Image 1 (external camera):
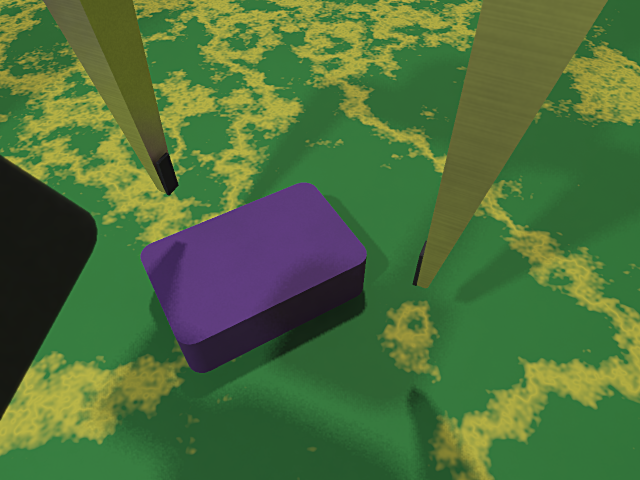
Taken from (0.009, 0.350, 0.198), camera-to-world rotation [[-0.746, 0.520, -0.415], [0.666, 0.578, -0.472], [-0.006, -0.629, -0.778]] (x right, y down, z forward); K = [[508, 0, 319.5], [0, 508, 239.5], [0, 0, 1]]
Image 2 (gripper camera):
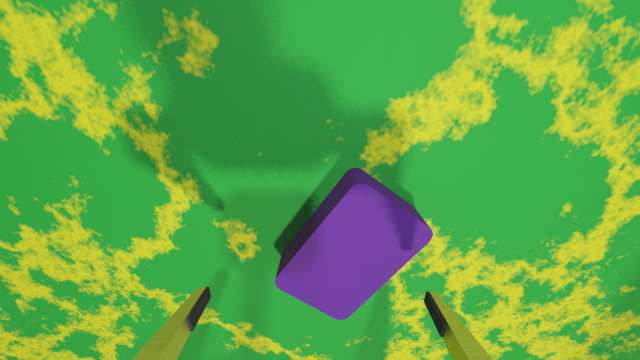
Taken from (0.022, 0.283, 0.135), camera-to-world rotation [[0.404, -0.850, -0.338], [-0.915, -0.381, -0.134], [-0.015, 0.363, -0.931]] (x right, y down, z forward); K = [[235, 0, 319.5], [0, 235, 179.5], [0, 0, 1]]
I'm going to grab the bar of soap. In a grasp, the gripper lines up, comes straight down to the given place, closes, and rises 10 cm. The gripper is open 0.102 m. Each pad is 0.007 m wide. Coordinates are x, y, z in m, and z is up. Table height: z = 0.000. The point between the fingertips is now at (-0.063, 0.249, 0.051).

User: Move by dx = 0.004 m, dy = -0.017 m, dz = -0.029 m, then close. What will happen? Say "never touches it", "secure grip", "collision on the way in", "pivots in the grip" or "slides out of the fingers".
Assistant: secure grip
